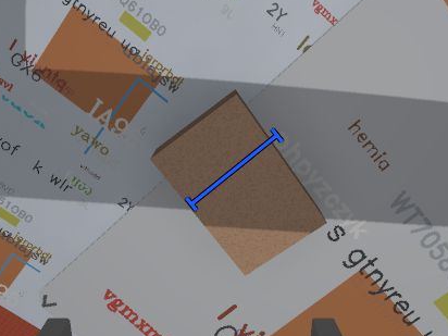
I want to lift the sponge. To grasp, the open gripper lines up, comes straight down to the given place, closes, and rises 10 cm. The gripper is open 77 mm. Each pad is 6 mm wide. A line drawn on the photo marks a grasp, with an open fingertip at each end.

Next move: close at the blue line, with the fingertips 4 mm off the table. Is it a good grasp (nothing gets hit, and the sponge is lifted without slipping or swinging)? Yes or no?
Yes
